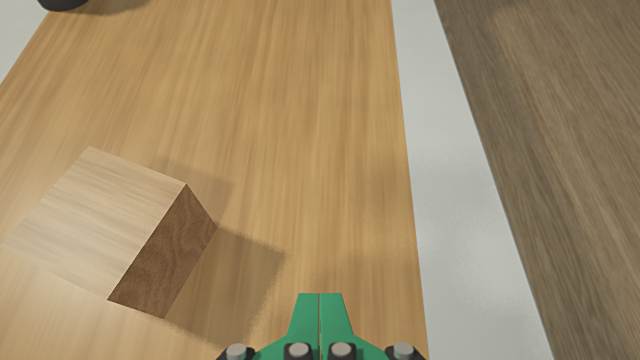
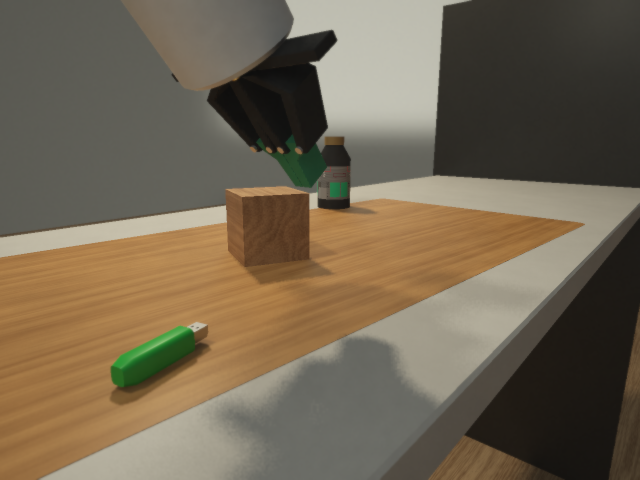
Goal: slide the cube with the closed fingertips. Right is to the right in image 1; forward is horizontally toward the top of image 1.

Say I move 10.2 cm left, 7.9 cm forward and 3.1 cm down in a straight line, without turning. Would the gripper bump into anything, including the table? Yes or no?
Yes
